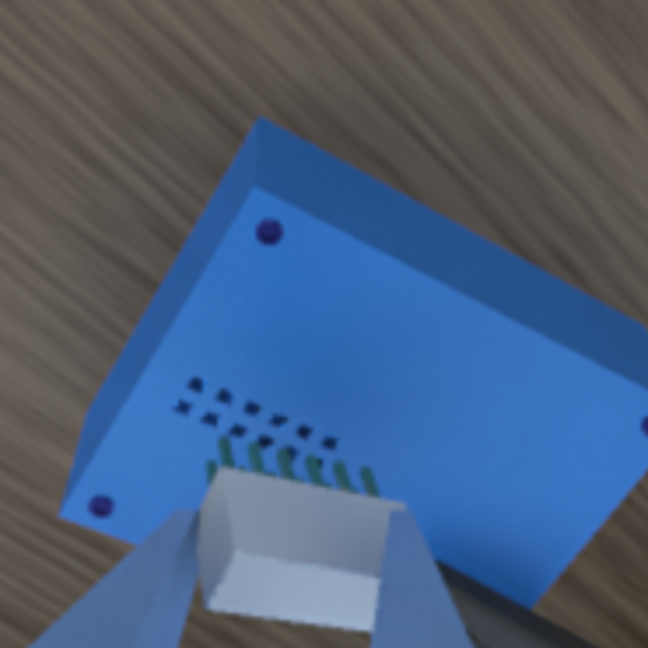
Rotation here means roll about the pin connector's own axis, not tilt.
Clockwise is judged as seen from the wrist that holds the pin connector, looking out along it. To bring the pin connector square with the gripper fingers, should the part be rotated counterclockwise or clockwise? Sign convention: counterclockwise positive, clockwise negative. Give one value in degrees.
29
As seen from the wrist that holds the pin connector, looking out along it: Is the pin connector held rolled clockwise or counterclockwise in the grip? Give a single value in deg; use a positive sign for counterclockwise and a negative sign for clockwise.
-29
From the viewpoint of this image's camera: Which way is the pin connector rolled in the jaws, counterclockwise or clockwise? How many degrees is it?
Clockwise, 29 degrees
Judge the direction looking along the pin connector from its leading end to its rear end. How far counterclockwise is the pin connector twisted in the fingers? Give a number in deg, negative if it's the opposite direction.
29
